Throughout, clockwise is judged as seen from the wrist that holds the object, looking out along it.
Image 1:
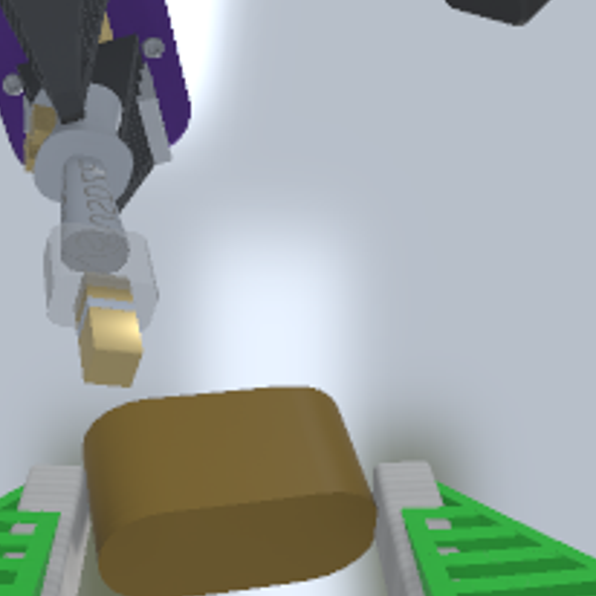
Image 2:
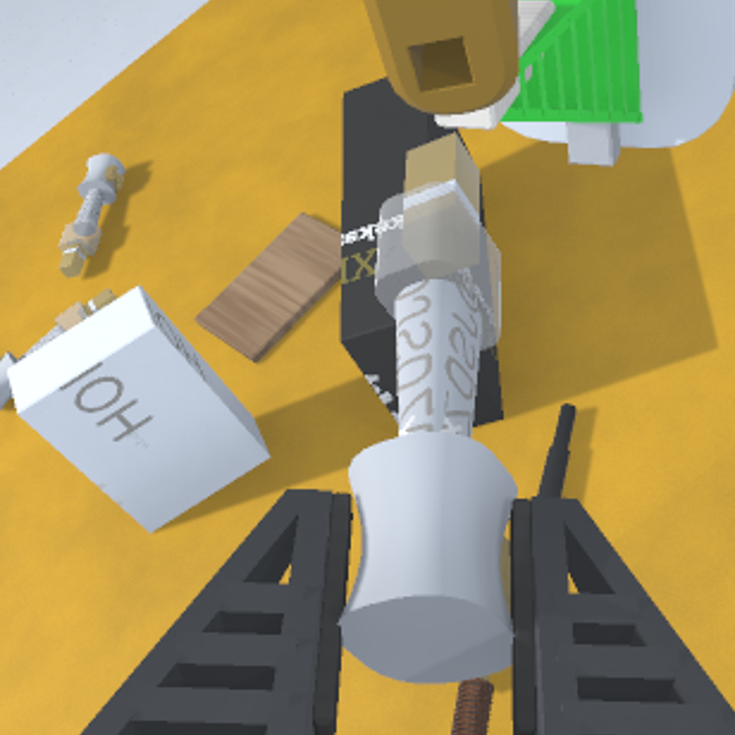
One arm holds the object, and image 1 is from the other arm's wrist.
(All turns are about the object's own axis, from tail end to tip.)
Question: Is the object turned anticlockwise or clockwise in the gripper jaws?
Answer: Anticlockwise

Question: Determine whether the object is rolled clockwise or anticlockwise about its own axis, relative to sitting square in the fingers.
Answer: Anticlockwise

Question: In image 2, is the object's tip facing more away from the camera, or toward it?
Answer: Away
